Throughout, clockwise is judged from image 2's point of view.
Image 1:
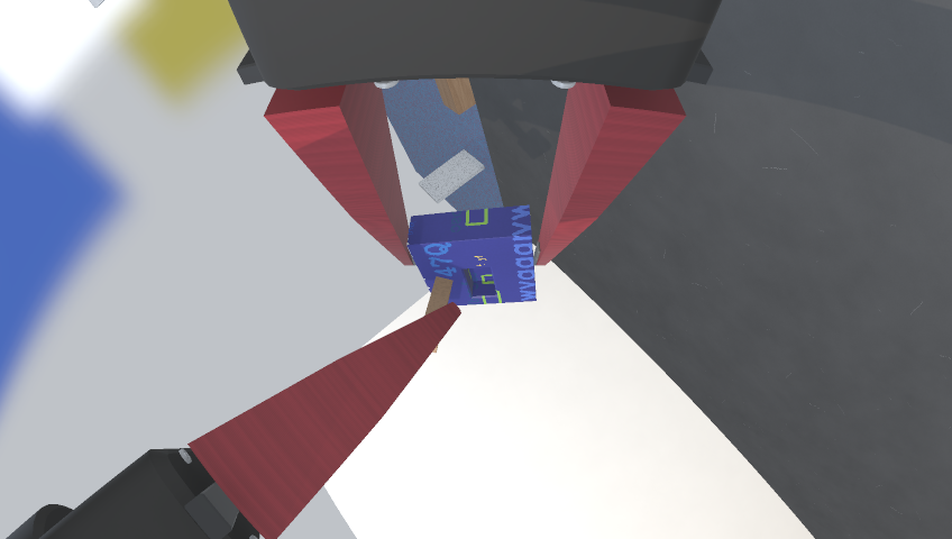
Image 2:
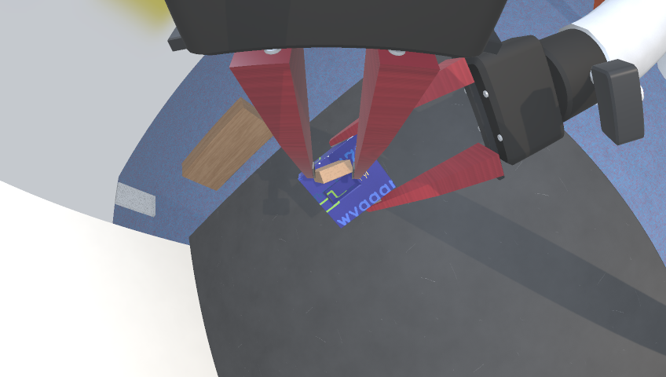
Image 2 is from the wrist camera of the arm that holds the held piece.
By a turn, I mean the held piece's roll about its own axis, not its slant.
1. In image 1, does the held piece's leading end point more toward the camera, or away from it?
away
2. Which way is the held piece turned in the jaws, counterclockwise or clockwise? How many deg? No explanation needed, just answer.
21.4 deg counterclockwise
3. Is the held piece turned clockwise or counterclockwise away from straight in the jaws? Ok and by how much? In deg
21.4 deg counterclockwise
